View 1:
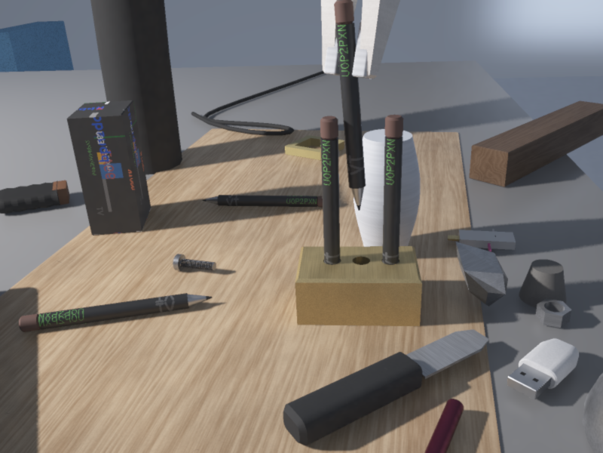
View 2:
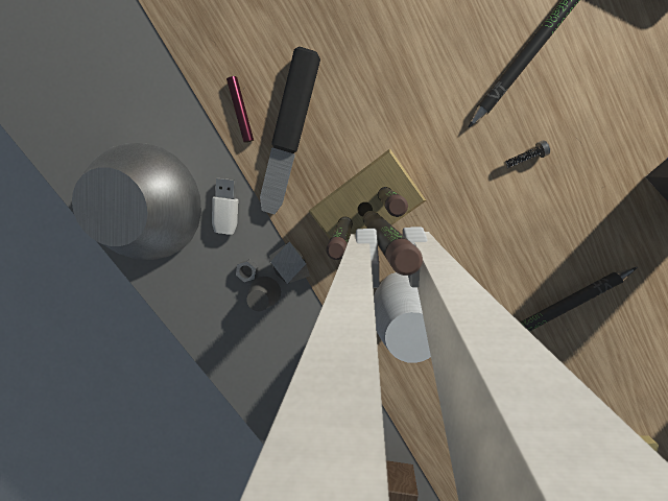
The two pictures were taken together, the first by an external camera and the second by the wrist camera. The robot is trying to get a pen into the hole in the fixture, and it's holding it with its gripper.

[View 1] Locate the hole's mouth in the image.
(361, 260)
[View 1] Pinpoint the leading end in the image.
(359, 210)
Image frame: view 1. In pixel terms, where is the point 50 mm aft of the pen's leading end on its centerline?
(351, 103)
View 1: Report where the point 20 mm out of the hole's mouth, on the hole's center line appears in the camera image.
(361, 223)
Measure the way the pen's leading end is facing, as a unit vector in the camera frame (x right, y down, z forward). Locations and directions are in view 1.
[0.11, 0.92, 0.37]
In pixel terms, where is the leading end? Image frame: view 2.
(368, 216)
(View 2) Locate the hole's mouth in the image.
(364, 209)
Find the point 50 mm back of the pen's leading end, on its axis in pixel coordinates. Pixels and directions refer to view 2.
(382, 232)
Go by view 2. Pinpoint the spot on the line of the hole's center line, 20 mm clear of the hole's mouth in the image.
(365, 213)
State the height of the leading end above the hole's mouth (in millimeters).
25.8 mm
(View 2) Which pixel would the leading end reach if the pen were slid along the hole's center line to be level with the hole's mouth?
(367, 210)
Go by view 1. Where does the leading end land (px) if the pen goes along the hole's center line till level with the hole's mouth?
(359, 259)
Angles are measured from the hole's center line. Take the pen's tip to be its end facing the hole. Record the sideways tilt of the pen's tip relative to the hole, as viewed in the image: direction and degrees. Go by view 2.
Left, 4.8°
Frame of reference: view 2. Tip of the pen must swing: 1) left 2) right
2
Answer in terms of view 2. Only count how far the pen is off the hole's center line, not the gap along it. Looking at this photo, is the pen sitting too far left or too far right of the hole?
It's sitting too far right.
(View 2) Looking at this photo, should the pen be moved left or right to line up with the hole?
It should be moved left.
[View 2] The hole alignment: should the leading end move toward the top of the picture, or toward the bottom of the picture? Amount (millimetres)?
up, 0.6 mm
